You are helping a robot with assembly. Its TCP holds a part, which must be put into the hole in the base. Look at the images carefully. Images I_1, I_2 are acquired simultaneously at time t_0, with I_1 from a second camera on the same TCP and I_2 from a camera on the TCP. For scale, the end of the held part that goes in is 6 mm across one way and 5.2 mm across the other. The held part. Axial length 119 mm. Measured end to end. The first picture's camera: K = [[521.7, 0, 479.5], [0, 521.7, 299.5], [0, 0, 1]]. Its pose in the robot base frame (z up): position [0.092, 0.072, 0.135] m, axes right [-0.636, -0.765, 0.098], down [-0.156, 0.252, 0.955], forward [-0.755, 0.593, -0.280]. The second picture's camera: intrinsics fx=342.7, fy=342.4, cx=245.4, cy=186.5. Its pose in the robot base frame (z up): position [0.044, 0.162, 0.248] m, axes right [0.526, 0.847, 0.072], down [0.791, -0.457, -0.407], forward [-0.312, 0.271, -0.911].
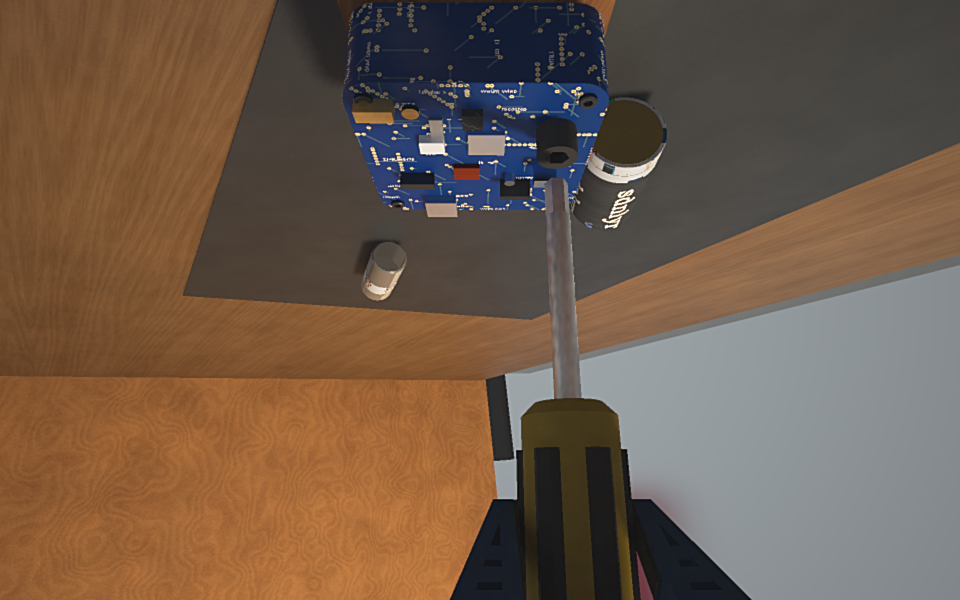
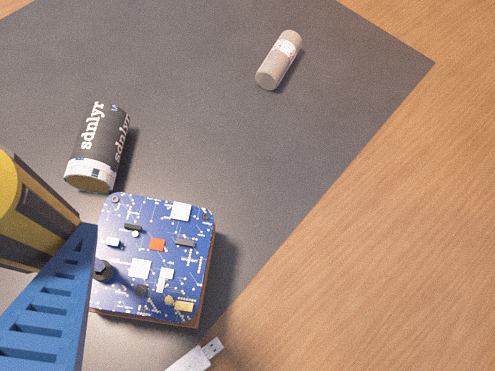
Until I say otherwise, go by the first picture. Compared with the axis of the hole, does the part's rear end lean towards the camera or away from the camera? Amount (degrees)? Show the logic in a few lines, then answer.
If it were straight, the part would be seen about 61° from end-on
It's seen about 58° from end-on
Its rear end leans 61 - 58 = 3° towards the camera, so its leading end points away from the camera
=> Towards, 3°
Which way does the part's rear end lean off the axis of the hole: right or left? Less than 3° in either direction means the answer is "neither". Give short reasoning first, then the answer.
Leading end at [555, 182]
50 mm back along its center line: [566, 374]
If it were straight, that would be at [564, 376]
The difference has a component of 2.4 px right
At about 4.44 px/mm, that's 2.4 / 4.44 = 0.5 mm
Its rear end leans asin(0.5 / 50) = 1° that way, so its leading end points left
=> neither
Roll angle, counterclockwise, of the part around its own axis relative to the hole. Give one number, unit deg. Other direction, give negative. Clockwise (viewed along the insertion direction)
0
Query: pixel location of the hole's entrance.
[557, 158]
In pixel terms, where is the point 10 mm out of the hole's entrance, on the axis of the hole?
[558, 192]
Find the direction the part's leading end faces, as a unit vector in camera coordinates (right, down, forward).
[0.00, -0.94, 0.33]
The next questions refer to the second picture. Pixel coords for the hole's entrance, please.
[100, 269]
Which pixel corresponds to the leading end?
[99, 266]
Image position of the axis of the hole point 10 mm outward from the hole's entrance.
[95, 266]
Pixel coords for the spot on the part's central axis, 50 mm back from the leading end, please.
[67, 248]
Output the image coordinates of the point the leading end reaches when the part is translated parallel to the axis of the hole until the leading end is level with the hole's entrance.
[101, 268]
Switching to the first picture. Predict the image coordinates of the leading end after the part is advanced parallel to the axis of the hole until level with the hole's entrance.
[554, 159]
